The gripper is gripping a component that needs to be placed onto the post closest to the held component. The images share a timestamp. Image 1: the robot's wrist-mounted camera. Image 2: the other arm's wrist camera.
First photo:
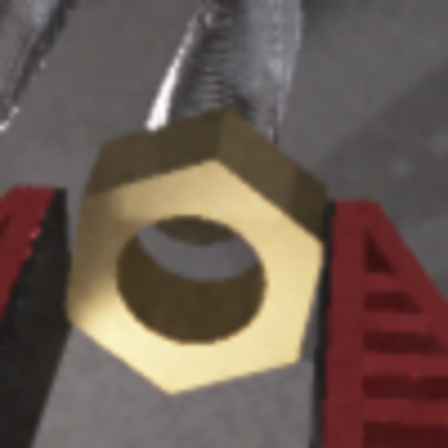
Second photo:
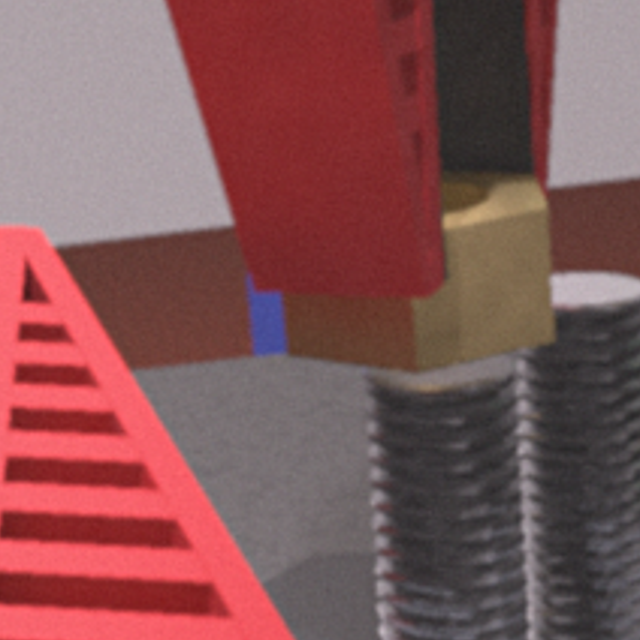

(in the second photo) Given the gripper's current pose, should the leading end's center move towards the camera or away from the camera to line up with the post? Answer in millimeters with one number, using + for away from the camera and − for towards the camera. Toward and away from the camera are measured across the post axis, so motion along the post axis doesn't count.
0.9
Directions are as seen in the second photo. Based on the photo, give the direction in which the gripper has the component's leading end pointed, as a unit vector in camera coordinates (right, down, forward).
[0.14, 0.96, 0.23]
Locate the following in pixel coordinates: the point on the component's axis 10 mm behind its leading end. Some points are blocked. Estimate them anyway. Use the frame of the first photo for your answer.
(195, 264)
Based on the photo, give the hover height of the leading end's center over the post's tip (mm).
4.2 mm
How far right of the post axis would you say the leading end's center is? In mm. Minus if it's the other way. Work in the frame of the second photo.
-1.9
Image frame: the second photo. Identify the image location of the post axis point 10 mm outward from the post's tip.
(432, 270)
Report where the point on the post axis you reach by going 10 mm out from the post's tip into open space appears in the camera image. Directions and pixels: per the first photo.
(183, 232)
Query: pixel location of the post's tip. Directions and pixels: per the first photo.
(196, 190)
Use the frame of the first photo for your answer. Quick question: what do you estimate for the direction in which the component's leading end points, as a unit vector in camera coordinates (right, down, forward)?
[0.06, -0.49, 0.87]
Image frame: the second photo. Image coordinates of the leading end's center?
(416, 327)
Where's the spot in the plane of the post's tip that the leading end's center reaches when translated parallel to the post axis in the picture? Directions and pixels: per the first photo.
(209, 202)
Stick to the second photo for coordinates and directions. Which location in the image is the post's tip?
(437, 363)
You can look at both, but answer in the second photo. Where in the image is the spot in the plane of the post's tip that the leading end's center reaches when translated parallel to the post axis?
(419, 366)
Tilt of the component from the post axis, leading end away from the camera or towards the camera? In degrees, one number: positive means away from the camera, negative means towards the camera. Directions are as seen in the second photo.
2.0
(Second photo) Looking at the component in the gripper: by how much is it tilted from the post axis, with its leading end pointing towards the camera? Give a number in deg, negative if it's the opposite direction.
-2.0
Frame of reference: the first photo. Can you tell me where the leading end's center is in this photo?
(204, 219)
